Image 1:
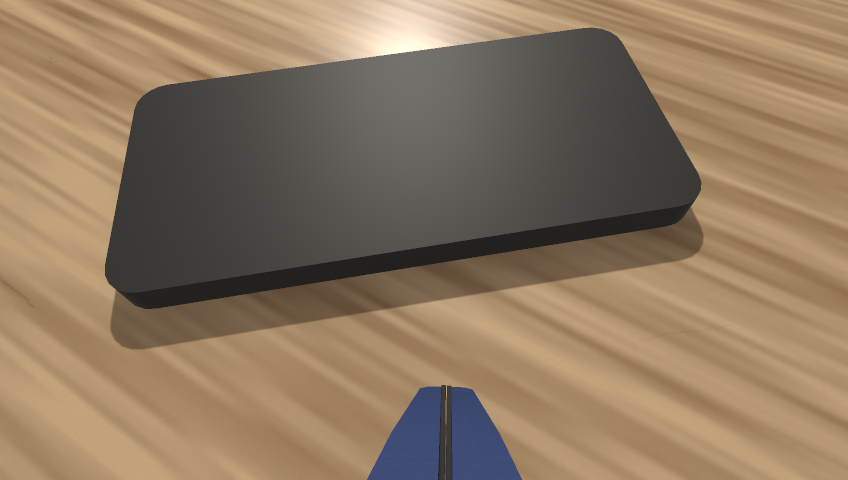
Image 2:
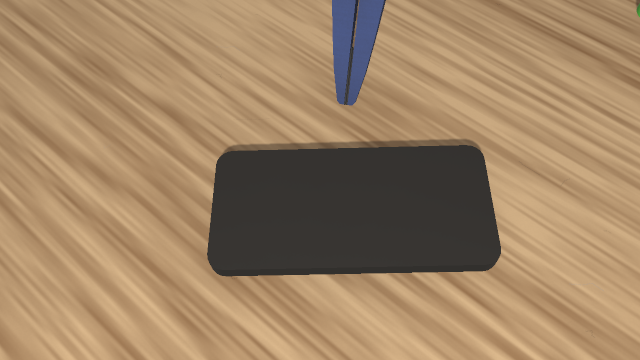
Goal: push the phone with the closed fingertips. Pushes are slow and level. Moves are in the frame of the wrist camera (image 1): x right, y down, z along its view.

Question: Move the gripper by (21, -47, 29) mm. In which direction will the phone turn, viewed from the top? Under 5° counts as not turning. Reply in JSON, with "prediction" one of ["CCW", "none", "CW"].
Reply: {"prediction": "CCW"}

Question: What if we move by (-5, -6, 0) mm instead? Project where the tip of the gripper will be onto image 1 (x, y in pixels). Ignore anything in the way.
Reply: (423, 366)

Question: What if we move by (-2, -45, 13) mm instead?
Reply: (432, 182)
